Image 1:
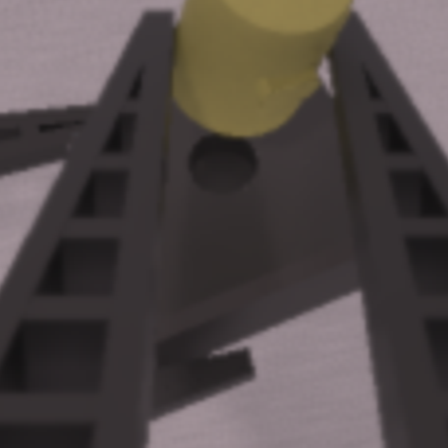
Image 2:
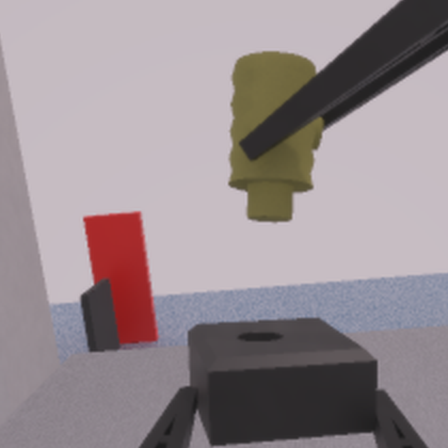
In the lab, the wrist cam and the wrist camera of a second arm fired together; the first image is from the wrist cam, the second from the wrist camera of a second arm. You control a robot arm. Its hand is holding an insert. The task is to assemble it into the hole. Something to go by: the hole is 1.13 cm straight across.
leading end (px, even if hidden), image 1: (224, 95)
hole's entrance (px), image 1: (222, 162)
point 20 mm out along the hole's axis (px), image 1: (223, 104)
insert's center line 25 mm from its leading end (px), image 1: (264, 8)
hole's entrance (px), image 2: (259, 336)
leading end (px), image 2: (269, 219)
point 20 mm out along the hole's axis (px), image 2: (258, 253)
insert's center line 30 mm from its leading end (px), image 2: (274, 87)
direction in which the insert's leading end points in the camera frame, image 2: [-0.04, 1.00, 0.09]
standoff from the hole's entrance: 28.0 mm
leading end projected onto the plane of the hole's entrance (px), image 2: (271, 336)
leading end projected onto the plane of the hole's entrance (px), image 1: (223, 177)
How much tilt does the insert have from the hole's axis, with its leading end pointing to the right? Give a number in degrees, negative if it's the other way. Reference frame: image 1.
-12
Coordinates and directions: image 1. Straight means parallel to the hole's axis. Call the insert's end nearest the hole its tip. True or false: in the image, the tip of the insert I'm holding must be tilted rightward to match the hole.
True
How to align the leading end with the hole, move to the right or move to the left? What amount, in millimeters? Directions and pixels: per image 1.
left, 0.1 mm
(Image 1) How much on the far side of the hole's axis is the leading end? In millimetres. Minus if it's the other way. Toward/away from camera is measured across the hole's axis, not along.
-2.8
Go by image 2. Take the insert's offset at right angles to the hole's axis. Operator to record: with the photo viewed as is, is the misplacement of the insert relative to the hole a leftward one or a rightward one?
Rightward
